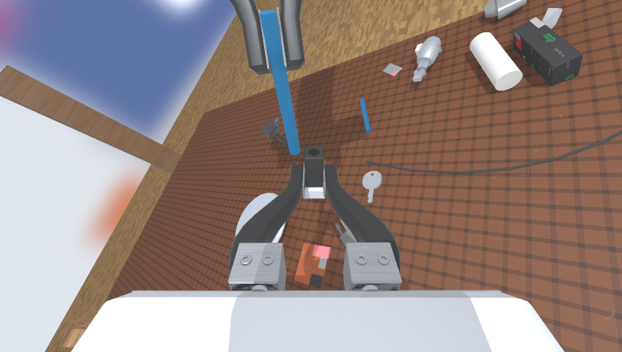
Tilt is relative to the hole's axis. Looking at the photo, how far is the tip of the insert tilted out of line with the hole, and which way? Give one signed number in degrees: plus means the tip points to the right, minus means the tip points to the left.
5°

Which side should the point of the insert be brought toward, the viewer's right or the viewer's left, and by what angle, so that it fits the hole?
The viewer's left, 5°

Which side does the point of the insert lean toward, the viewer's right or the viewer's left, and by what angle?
The viewer's right, 5°

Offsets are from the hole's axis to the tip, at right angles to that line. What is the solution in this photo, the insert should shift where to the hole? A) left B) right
B
